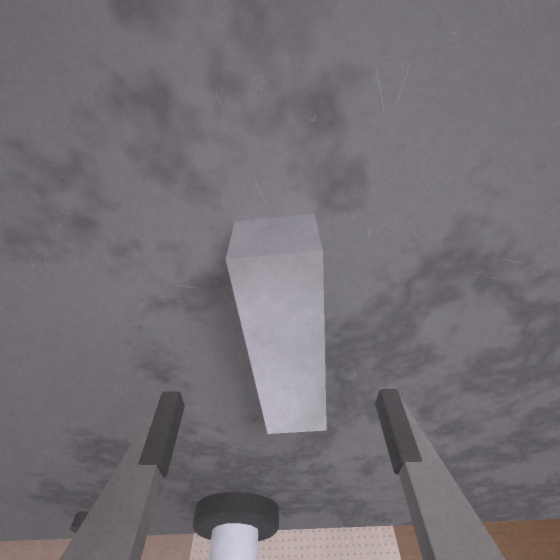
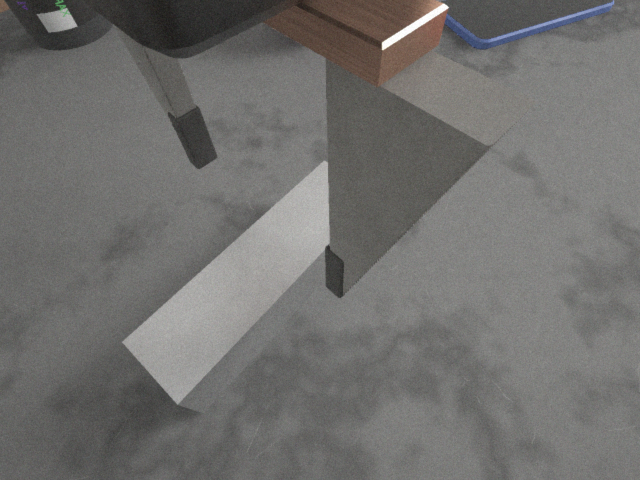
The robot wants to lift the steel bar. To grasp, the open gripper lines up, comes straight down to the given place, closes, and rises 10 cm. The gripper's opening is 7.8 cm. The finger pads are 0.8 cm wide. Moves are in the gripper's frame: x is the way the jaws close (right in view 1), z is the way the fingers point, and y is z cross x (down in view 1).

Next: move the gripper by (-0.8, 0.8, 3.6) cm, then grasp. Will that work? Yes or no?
Yes
